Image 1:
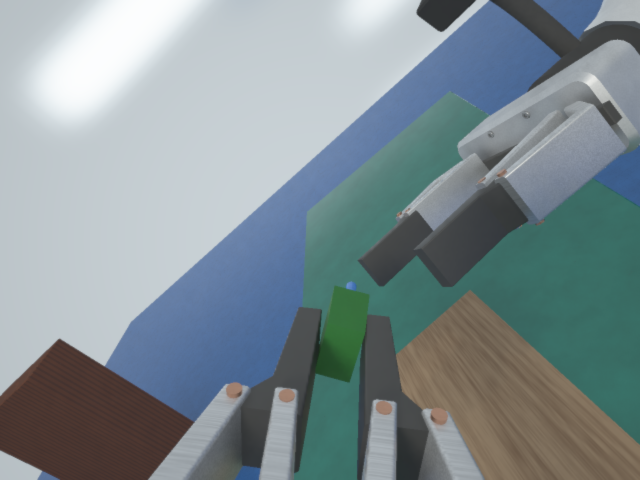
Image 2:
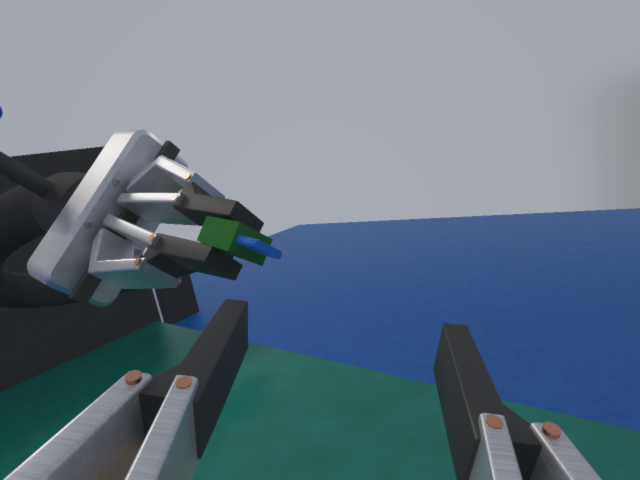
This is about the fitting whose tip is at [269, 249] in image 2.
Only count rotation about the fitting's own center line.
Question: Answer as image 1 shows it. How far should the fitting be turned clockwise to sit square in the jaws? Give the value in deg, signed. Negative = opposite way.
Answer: -8.8
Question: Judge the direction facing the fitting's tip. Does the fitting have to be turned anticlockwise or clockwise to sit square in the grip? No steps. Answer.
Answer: Clockwise
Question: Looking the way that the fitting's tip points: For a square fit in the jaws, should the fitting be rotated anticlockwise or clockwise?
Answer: Anticlockwise
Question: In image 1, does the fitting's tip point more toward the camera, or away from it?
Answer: Away
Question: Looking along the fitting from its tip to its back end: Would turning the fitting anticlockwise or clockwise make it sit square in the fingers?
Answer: Clockwise
